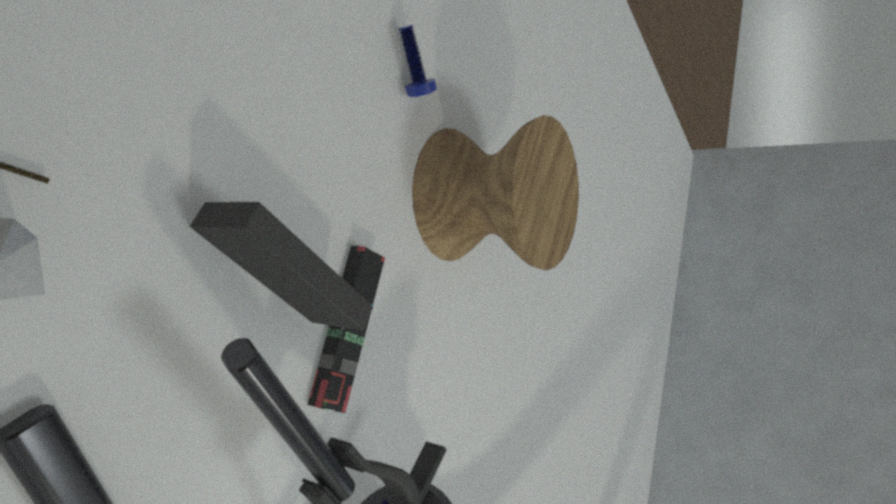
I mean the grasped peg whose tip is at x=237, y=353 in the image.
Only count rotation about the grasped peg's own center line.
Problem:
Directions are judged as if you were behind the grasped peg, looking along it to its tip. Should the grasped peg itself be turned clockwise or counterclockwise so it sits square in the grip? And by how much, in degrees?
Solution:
clockwise, 26 degrees
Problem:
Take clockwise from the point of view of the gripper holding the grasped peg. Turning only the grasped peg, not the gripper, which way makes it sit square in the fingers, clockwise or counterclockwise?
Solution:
clockwise
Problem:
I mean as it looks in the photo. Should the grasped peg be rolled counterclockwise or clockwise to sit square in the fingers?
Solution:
counterclockwise
